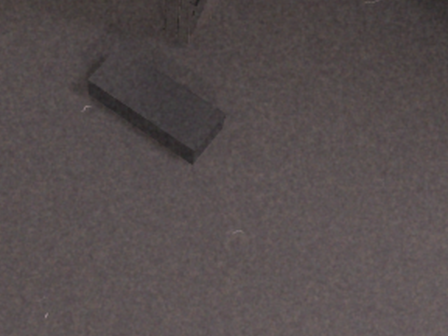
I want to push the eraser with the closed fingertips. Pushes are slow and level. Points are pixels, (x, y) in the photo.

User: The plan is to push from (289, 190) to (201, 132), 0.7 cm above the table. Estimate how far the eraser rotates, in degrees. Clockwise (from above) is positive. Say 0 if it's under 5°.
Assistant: 0
